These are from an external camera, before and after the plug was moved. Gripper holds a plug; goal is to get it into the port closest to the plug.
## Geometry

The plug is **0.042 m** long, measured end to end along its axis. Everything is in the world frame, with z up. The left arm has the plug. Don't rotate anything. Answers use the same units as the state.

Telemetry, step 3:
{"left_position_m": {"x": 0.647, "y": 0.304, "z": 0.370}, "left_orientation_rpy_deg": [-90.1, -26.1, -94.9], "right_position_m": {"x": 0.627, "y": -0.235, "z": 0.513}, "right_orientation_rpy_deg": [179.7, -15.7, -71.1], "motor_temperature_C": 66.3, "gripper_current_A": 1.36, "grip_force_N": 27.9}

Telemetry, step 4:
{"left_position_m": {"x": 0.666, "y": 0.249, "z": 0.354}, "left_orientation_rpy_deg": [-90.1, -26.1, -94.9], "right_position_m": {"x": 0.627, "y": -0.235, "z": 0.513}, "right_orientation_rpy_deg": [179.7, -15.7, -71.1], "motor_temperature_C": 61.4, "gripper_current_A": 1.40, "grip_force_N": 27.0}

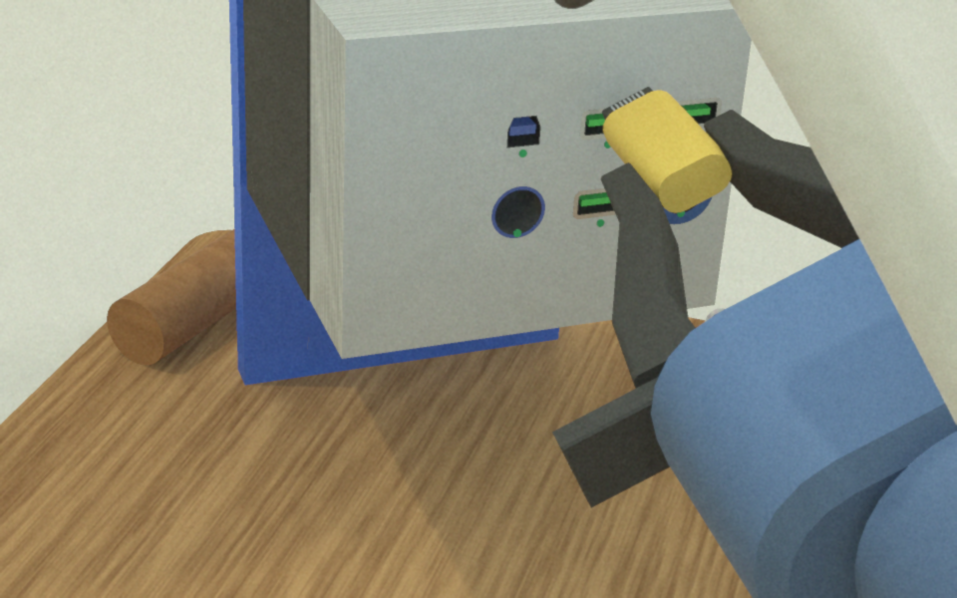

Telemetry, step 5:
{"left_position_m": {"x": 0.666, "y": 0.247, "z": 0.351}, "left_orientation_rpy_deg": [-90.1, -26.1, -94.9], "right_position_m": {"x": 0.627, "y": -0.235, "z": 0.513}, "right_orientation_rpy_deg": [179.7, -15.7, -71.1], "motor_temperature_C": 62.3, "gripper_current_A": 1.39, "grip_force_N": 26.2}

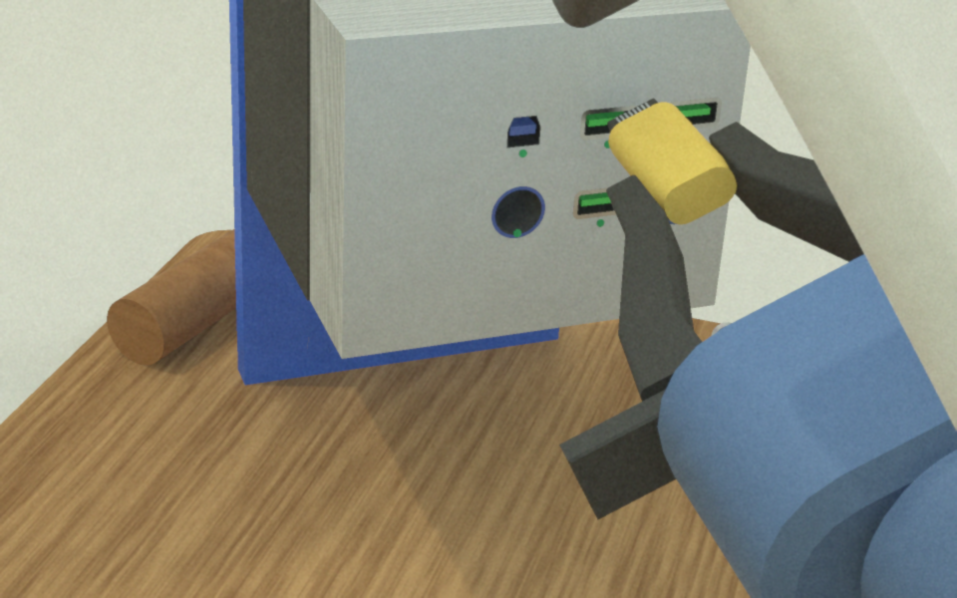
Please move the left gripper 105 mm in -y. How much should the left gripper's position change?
{"x": 0.000, "y": -0.105, "z": 0.000}
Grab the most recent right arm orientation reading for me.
[179.7, -15.7, -71.1]
